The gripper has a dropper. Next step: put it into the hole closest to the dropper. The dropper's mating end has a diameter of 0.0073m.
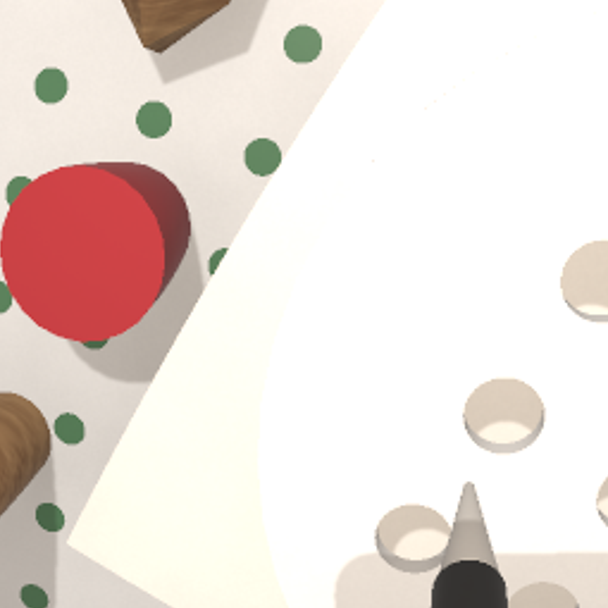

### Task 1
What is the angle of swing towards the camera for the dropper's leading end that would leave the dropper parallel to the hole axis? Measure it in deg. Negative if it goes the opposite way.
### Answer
0
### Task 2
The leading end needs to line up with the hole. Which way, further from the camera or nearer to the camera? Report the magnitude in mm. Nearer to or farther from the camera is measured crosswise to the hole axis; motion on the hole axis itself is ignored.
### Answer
3.4 mm nearer
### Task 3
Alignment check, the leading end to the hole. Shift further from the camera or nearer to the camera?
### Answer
nearer
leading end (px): (469, 486)
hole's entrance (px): (504, 416)
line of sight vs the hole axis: 21°
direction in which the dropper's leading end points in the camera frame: [0.00, -0.37, 0.93]
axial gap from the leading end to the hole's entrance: 16.7 mm
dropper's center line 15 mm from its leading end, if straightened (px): (468, 539)
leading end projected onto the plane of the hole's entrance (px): (469, 439)
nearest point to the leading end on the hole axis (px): (508, 461)
